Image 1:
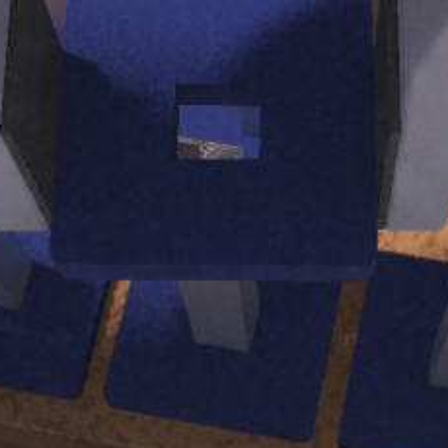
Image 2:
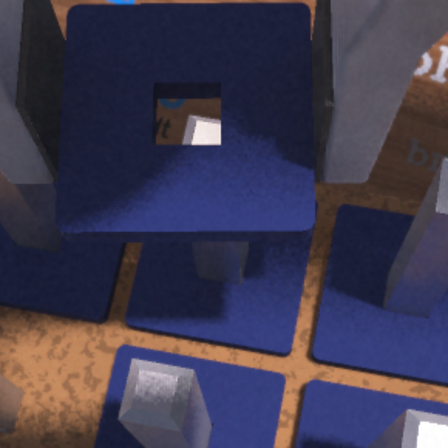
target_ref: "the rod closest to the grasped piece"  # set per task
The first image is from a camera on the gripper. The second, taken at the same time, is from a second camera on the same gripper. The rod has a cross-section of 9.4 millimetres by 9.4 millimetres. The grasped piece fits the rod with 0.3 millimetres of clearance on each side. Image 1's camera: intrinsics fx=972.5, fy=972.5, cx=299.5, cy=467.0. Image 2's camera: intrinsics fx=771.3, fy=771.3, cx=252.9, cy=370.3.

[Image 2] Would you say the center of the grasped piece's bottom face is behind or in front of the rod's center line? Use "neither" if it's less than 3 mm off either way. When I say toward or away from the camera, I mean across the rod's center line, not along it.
neither

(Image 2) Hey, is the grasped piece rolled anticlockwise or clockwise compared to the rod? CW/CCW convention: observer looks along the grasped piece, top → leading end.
Anticlockwise

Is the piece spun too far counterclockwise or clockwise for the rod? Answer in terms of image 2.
Counterclockwise
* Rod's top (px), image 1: (197, 166)
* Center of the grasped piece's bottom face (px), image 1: (219, 141)
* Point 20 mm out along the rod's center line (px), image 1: (178, 63)
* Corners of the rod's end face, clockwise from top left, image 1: (180, 142), (224, 149), (215, 190), (170, 182)
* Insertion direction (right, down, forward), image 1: [0.00, 0.24, 0.97]
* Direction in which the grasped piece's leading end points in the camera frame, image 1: [-0.01, 0.26, 0.97]
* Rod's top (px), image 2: (211, 139)
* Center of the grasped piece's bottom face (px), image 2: (189, 128)
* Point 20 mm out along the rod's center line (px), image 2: (203, 59)
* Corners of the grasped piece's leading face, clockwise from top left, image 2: (73, 22), (309, 20), (313, 241), (62, 243)
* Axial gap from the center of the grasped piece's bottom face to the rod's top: 4 mm
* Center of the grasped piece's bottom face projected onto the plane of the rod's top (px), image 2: (191, 143)
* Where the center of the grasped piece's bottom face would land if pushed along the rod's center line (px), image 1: (222, 161)

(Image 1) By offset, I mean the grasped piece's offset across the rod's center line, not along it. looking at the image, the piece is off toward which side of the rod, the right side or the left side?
the right side

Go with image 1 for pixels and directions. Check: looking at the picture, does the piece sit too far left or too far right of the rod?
Too far right
